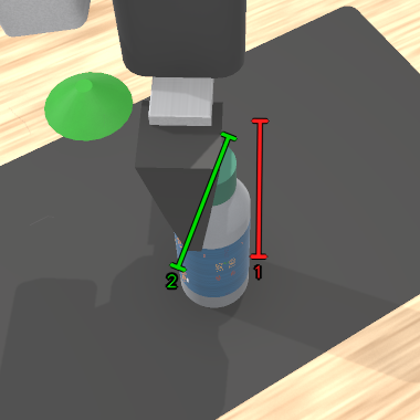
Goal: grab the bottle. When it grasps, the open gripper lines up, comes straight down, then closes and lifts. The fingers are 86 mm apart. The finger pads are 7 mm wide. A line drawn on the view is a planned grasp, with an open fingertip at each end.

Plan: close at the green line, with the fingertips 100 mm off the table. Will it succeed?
Yes
